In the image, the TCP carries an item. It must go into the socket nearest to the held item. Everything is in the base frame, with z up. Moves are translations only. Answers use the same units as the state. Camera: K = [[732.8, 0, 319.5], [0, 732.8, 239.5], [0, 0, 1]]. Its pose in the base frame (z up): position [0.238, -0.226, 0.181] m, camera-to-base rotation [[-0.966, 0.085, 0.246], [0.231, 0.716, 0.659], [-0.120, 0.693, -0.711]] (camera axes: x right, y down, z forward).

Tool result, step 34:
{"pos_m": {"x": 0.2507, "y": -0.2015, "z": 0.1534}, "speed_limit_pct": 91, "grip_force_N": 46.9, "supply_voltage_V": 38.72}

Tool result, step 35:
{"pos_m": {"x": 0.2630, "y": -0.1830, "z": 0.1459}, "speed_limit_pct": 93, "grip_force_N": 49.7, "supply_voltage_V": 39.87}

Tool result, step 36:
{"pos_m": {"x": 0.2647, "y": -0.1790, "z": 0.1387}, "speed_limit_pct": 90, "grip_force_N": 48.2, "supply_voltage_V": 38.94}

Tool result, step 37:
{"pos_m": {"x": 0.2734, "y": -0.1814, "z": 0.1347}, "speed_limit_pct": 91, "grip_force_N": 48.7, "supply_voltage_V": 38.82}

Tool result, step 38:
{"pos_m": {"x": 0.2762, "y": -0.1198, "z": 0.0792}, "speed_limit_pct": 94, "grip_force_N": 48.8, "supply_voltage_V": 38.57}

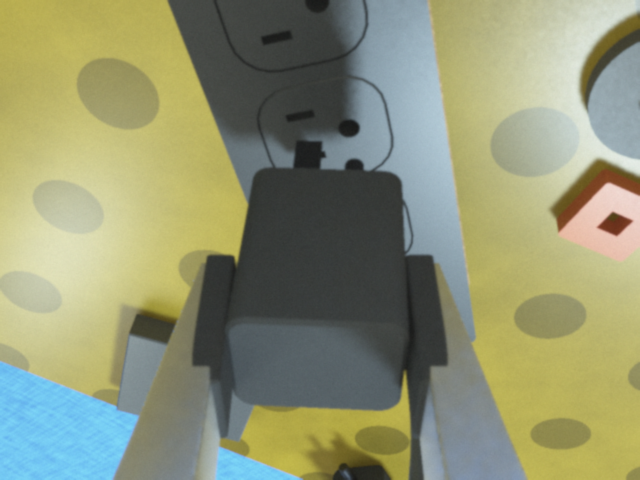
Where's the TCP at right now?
{"x": 0.2762, "y": -0.1198, "z": 0.0792}

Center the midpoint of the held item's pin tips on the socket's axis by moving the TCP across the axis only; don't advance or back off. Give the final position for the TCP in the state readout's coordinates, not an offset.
{"x": 0.2764, "y": -0.1235, "z": 0.0792}

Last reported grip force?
48.8 N
